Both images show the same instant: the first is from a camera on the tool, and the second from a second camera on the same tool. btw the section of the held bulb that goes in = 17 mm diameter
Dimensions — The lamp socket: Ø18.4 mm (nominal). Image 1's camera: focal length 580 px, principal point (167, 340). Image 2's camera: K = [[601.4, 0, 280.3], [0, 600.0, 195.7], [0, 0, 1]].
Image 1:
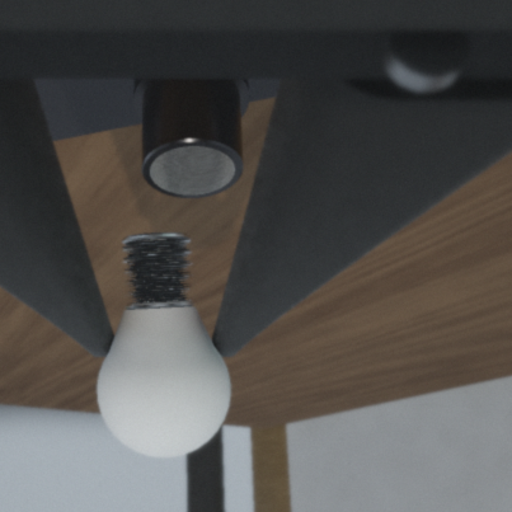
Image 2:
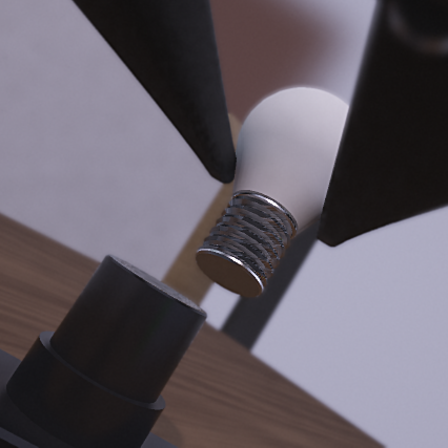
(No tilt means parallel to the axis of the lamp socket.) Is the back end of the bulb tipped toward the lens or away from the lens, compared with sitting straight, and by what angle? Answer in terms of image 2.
Away from the lens, 20.8°

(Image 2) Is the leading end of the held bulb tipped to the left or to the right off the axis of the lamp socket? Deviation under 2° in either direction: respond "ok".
ok

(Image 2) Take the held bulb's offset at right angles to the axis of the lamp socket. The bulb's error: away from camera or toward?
Away from the camera.

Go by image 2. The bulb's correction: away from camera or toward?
Toward the camera.

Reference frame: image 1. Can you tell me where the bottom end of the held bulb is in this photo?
(155, 236)

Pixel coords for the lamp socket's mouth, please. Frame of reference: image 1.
(192, 172)

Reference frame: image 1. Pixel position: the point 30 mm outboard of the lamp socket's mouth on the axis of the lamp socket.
(194, 301)

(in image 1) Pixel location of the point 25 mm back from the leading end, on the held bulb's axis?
(161, 341)

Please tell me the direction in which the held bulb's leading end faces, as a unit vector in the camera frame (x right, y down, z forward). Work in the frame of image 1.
[-0.05, -1.00, -0.06]

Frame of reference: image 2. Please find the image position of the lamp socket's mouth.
(158, 283)

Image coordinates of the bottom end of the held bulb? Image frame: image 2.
(227, 275)

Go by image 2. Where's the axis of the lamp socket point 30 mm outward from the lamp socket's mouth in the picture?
(243, 151)

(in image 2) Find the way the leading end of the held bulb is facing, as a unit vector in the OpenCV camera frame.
[-0.45, 0.74, -0.50]

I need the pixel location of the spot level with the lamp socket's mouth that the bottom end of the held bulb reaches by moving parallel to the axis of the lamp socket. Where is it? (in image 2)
(206, 308)

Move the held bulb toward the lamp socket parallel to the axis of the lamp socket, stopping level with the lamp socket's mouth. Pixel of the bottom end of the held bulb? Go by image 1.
(156, 207)

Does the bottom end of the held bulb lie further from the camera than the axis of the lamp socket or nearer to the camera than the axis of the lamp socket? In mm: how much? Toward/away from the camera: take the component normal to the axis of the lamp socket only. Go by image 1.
15 mm further
